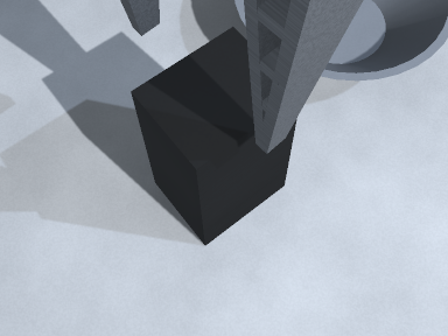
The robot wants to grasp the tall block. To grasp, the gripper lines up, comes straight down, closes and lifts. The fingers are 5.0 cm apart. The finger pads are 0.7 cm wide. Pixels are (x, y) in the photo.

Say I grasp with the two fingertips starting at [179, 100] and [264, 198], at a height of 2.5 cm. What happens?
It's held firmly, and lifts cleanly.
